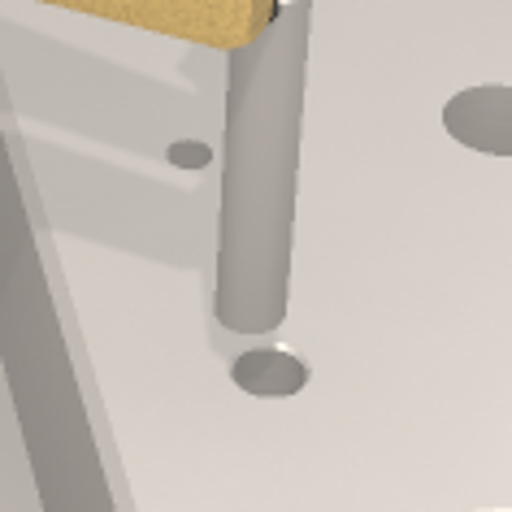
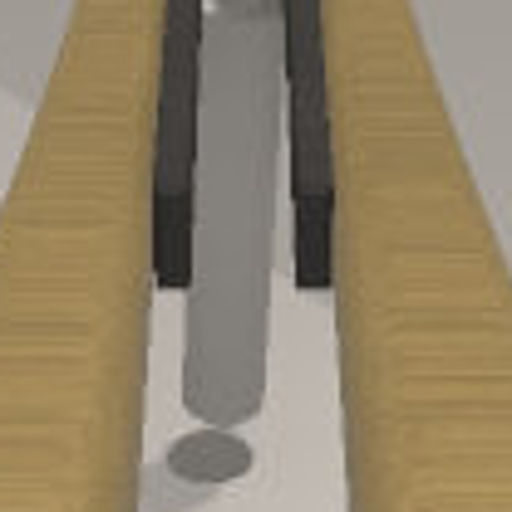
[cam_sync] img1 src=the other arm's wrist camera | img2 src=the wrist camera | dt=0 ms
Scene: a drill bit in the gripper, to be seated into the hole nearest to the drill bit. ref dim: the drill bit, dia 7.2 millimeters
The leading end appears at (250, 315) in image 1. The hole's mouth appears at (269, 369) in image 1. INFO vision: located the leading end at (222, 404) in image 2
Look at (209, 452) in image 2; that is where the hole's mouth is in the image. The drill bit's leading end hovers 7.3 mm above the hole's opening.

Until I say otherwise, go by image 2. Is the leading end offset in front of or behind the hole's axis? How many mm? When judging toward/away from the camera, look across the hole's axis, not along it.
2.4 mm in front
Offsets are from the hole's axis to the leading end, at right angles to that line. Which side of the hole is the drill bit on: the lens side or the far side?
the lens side
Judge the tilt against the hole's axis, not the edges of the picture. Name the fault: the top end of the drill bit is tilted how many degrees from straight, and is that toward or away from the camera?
2 degrees toward the camera
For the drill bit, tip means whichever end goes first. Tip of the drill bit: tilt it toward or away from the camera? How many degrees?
Toward, 2°
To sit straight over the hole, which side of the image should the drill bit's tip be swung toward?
Right
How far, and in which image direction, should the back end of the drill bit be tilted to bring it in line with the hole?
2° to the left
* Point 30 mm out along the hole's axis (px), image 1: (301, 138)
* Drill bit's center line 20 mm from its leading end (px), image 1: (260, 161)
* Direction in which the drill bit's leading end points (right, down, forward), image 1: [0.08, 0.65, 0.76]
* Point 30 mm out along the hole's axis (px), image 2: (209, 170)
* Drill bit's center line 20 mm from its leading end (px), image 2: (231, 217)
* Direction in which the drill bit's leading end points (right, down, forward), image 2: [-0.04, 0.90, 0.44]
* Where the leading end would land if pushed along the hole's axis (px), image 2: (222, 469)
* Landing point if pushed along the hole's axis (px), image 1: (243, 368)
